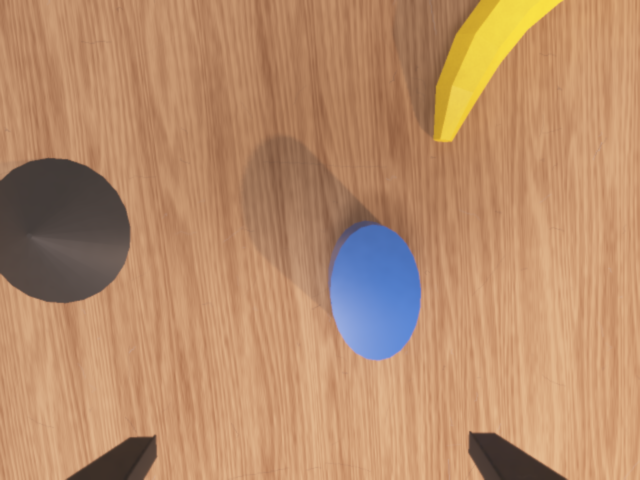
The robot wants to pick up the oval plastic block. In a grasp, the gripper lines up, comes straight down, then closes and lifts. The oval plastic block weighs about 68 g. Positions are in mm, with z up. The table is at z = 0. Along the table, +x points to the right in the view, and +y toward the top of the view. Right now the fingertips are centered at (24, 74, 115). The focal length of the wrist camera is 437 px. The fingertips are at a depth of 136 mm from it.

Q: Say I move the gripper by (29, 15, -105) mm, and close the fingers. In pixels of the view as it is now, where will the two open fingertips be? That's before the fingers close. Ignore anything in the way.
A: (276, 308) and (453, 307)

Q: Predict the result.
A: It's held firmly, and lifts cleanly.
